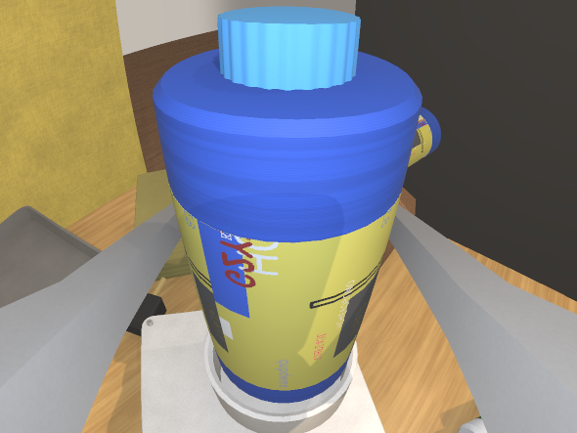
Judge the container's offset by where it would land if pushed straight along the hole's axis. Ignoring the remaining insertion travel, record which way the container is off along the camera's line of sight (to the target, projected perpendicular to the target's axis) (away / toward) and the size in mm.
Toward, 0.9 mm
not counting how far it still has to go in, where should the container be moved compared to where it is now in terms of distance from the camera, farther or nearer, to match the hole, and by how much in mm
farther, 0.9 mm
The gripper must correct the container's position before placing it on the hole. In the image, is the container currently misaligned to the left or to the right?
To the right
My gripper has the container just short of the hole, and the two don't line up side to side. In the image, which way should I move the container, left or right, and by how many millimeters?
Left, 1.4 mm
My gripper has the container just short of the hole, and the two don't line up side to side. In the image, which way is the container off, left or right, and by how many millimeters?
Right, 1.4 mm
